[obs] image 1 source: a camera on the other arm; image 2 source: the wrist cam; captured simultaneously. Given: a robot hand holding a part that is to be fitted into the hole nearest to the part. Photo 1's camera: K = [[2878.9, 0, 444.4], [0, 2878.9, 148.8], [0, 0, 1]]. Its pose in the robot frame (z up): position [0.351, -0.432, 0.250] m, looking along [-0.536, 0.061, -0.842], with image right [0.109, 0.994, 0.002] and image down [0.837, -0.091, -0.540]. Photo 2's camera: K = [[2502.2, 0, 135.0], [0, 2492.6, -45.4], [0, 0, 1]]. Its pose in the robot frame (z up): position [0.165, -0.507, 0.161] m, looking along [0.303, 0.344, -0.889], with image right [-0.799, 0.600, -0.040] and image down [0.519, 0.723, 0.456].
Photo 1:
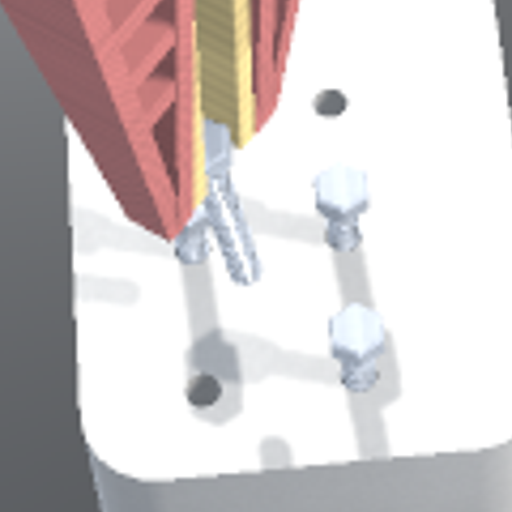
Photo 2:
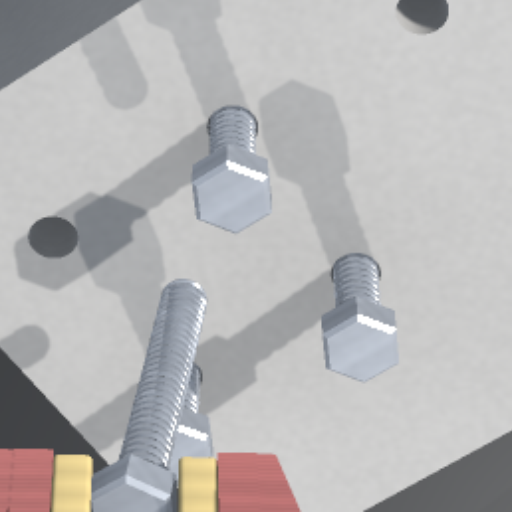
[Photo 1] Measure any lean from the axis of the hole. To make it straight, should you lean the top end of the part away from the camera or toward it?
away

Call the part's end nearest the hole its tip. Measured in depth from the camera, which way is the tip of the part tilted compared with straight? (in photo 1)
Away from the camera

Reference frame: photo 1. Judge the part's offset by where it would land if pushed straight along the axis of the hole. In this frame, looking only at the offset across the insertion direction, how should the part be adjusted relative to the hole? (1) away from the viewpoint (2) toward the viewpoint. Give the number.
2

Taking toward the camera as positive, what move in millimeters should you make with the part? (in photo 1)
7.3 mm

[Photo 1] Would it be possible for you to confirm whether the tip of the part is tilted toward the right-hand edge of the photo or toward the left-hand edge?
It is tilted toward the right-hand edge.

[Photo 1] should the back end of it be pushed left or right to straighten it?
right
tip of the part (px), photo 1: (246, 271)
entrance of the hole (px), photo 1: (202, 390)
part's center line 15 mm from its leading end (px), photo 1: (217, 191)
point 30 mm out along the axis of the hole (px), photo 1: (176, 215)
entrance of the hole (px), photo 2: (53, 237)
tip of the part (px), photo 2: (184, 297)
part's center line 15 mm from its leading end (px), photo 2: (151, 431)
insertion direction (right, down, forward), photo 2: [0.04, -0.46, 0.89]
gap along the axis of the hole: 7.4 mm
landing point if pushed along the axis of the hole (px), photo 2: (187, 232)
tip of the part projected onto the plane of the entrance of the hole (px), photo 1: (251, 312)
